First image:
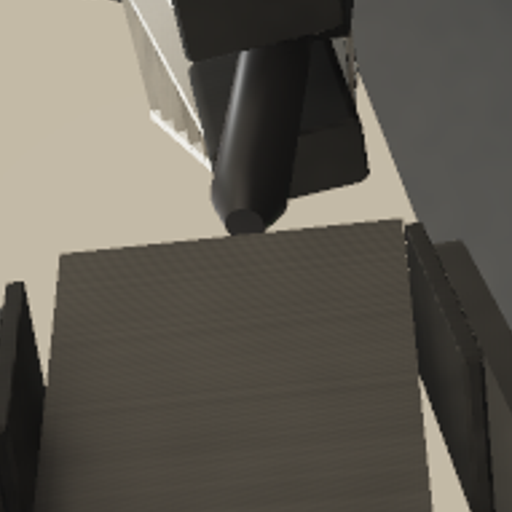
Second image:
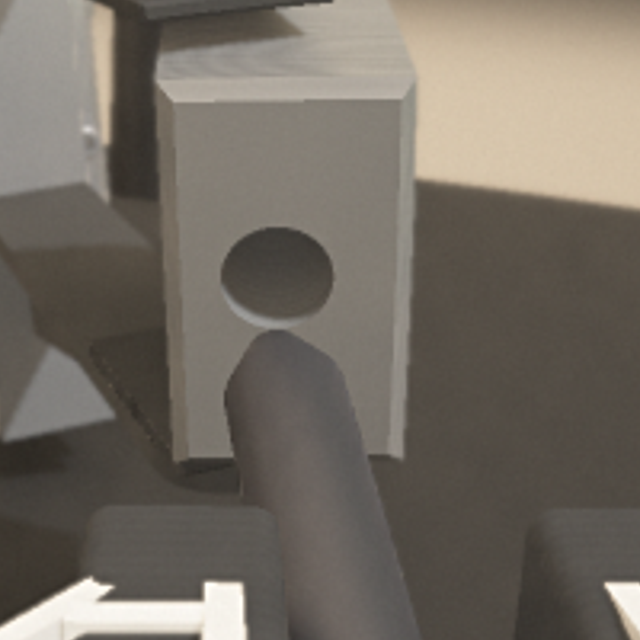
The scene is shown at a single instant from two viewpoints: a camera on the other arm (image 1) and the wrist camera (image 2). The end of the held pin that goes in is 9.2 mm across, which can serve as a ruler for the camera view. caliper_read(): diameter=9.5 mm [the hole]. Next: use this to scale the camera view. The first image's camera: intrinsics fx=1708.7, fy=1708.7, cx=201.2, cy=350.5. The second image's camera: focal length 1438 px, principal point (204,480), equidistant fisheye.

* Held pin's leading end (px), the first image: (244,224)
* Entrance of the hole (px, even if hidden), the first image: (232,291)
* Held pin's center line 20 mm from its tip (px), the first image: (261,128)
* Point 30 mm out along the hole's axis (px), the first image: (232,119)
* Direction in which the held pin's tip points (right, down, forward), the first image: [-0.13, 0.65, -0.75]
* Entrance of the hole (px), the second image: (277,278)
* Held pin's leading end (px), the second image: (274,353)
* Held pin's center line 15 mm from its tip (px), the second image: (304,475)
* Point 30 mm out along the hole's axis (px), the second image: (290,481)
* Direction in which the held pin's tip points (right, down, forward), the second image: [-0.10, -0.64, 0.77]
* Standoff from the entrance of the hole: 10.1 mm
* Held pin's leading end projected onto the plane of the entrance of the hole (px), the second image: (271,294)
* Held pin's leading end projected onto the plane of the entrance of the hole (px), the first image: (244,287)
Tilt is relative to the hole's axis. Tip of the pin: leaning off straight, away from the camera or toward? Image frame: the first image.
Toward
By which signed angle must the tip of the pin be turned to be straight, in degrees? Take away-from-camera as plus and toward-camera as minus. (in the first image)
+6°
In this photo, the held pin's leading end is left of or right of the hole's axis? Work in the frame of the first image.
Right
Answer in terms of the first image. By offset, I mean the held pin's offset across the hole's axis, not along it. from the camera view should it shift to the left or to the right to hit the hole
to the left
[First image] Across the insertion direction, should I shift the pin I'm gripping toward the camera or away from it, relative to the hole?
I should shift it away from the camera.
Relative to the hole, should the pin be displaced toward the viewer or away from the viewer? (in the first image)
Away from the viewer
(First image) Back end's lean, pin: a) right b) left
a
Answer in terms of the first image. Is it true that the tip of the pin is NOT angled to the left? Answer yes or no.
no
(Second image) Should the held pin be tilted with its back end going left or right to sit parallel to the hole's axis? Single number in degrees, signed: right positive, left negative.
-6
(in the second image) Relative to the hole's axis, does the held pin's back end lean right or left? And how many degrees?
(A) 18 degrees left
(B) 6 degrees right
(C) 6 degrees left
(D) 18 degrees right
B
